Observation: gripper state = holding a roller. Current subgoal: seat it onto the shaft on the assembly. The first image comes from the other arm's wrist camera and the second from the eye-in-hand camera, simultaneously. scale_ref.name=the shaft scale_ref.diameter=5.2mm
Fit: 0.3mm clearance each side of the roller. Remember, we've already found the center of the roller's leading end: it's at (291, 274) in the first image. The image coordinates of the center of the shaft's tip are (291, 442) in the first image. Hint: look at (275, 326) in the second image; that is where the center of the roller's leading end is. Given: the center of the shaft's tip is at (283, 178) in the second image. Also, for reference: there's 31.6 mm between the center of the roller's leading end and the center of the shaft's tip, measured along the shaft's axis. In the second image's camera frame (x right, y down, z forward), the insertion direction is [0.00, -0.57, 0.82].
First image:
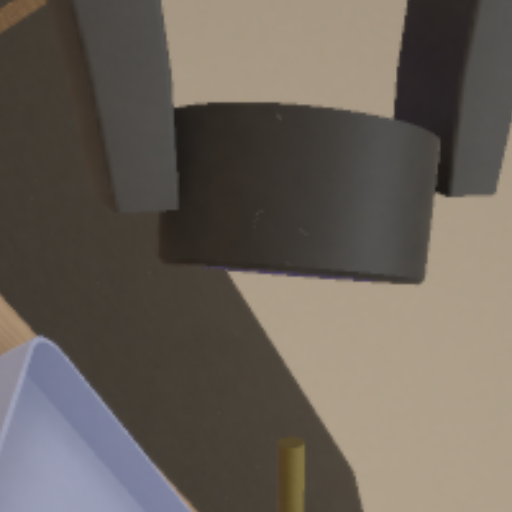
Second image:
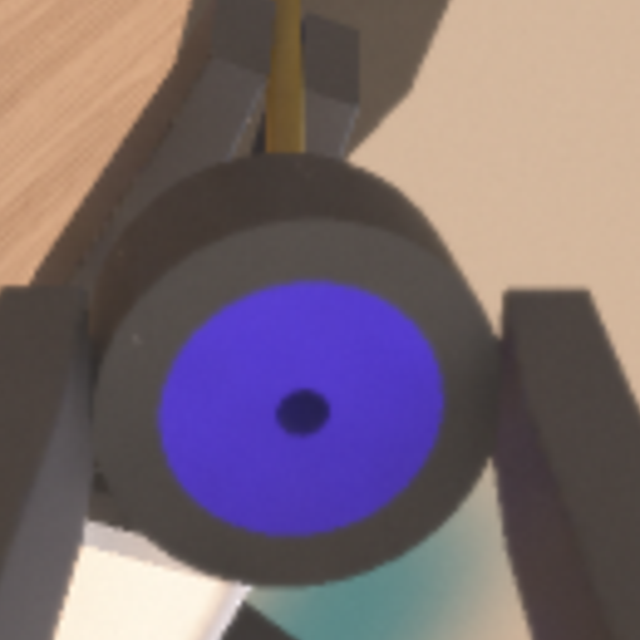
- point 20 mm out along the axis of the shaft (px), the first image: (292, 339)
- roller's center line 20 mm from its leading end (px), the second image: (300, 405)
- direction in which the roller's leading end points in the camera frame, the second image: [-0.15, -0.38, 0.91]
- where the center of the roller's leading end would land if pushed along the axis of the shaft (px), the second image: (278, 185)
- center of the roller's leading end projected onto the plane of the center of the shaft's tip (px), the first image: (290, 445)

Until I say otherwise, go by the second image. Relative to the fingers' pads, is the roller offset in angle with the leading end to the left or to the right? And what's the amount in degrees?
left, 8°

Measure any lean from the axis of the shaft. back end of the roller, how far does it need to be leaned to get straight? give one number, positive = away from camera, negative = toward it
+12°

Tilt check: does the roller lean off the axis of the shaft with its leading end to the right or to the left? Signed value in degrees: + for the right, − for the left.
-8

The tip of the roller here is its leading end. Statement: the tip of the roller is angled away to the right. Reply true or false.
false

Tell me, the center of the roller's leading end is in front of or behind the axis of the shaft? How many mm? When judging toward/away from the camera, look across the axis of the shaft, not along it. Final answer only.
behind, 1.1 mm

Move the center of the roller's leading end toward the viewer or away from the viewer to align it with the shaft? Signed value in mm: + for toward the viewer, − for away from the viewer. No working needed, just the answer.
1.1
